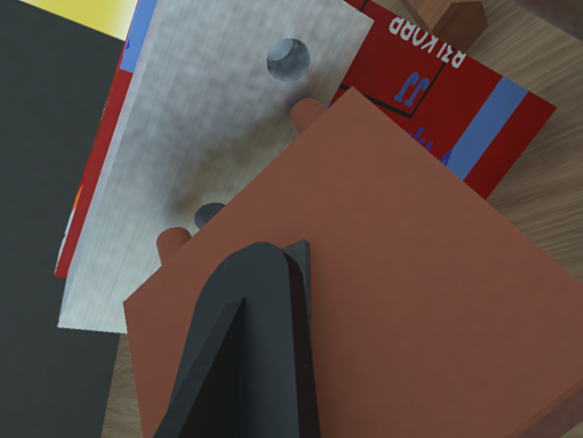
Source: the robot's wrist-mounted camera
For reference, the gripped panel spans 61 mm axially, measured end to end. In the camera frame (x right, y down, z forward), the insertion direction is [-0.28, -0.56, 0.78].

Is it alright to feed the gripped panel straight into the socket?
Not yet. Swing the gripped panel's tail end 7 degrees left and 5 degrees toward the camera, pivoting on its leading end. Turn it 24 degrees counterclockwise, as seen from its tail end. Move the gripped panel 3.8 mm right and 4.5 mm toward the camera. Then guide it straight in.
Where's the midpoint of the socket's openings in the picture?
[248, 146]
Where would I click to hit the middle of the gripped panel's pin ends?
[237, 177]
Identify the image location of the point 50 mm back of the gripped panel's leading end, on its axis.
[367, 421]
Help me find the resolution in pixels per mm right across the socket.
5.3
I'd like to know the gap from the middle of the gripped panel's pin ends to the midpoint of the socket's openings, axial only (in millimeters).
2.3 mm
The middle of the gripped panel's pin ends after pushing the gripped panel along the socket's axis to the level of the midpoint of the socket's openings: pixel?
[235, 171]
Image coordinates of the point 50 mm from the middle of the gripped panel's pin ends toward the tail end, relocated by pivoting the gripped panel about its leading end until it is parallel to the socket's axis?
[312, 429]
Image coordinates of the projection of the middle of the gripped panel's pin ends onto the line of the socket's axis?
[250, 151]
